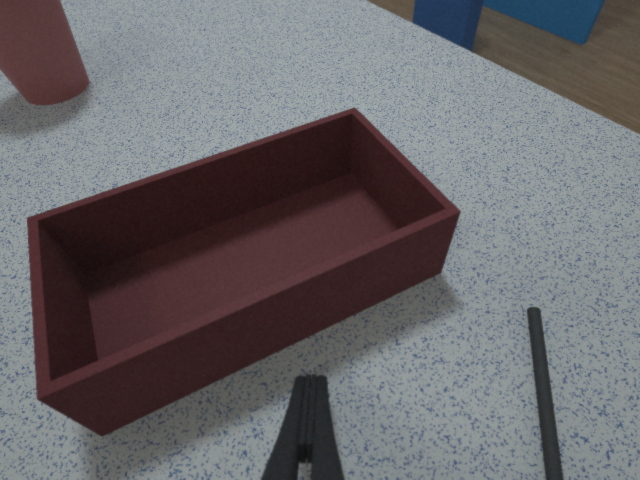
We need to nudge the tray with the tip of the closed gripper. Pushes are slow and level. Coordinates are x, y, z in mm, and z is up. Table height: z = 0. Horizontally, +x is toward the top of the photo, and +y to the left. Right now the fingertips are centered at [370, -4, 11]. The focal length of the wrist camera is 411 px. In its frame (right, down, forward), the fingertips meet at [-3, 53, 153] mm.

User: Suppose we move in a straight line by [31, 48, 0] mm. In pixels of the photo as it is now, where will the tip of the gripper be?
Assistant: [200, 312]

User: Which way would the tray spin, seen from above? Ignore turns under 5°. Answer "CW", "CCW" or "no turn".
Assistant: CW

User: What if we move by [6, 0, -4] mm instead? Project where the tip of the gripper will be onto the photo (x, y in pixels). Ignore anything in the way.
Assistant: [312, 371]

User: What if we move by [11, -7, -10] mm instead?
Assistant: [329, 363]

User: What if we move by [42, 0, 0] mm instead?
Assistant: [312, 287]

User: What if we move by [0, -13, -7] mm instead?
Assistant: [347, 389]

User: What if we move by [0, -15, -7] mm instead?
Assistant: [351, 388]

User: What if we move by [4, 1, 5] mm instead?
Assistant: [309, 365]

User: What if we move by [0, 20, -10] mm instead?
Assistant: [262, 393]
